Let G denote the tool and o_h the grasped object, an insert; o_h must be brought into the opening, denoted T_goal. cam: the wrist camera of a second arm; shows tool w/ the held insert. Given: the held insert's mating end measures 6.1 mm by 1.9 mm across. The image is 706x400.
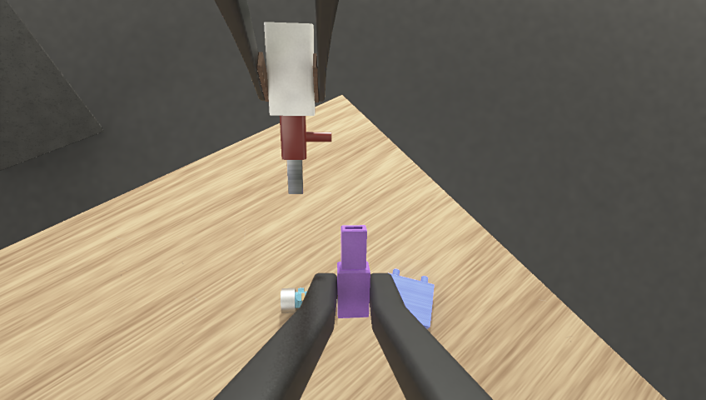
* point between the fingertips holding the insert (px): [292, 95]
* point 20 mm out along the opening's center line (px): [354, 175]
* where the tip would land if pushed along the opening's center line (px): [296, 207]
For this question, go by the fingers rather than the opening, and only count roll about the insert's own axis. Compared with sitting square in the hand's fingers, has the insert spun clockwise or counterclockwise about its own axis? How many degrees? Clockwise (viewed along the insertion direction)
Unclear from this view: probably between 12° clockwise and 19° counterclockwise. I'd look again from closer, or from another side.
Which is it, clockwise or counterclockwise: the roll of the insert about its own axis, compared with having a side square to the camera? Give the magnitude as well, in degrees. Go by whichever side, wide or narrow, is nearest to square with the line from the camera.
Can't tell exactly from this view: probably between 12° clockwise and 20° counterclockwise. A closer look or another angle would help.
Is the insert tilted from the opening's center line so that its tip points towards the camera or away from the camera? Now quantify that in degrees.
0°
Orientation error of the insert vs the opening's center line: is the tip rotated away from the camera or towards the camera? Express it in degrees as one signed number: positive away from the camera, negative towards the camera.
0
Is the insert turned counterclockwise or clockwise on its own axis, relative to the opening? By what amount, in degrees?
Can't tell exactly from this view: somewhere between 13° clockwise and 19° counterclockwise. I'd look again from closer, or from another side.
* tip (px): [295, 193]
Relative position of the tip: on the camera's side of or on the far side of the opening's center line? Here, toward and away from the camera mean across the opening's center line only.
far side
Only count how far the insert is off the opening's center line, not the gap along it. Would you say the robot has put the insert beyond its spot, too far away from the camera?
Yes
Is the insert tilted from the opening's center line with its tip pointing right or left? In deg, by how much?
1° left
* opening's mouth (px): [353, 227]
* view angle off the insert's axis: 71°
